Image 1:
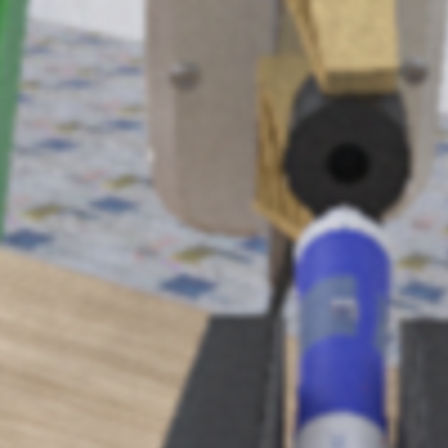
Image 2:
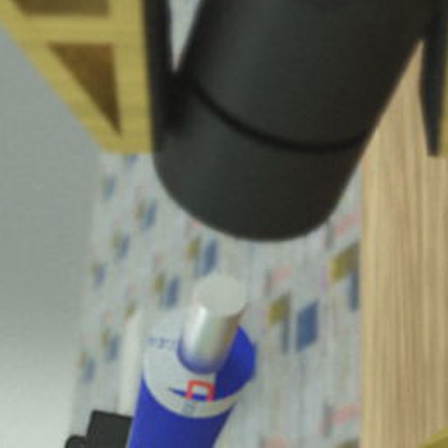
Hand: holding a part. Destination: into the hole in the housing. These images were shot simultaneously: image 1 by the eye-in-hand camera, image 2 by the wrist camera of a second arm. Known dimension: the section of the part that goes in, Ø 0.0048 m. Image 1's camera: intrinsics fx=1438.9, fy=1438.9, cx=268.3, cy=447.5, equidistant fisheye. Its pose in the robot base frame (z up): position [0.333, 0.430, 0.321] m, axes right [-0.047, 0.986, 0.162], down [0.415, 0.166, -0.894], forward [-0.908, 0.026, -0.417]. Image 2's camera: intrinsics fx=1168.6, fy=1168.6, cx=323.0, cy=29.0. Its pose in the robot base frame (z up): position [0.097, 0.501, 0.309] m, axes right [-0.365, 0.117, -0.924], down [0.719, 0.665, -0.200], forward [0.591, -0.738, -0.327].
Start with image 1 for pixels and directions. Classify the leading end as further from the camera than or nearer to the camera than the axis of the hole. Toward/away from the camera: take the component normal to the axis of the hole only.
further
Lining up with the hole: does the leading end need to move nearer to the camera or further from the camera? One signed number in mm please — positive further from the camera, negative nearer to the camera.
-2.4
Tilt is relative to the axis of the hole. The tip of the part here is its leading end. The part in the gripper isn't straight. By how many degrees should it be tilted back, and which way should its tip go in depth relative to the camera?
3.0°, tip away from the camera
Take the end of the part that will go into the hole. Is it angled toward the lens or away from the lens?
Toward the lens
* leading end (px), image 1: [344, 228]
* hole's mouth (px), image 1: [347, 164]
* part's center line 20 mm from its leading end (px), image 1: [343, 304]
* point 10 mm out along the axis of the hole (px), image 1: [347, 188]
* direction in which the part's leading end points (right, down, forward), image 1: [0.05, -0.51, 0.86]
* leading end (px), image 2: [221, 294]
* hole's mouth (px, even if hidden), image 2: [248, 163]
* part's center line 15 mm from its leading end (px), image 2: [189, 387]
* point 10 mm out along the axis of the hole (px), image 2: [216, 240]
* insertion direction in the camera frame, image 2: [0.31, -0.73, -0.61]
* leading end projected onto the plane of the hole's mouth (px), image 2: [277, 169]
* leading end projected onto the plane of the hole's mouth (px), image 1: [345, 182]
